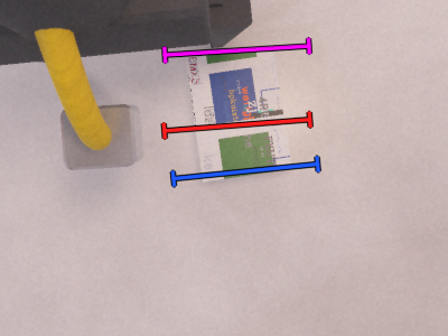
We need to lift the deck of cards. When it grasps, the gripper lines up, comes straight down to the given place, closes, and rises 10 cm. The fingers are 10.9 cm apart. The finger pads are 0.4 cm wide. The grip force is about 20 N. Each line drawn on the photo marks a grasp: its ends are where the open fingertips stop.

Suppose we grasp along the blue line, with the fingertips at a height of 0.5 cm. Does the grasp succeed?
Yes.
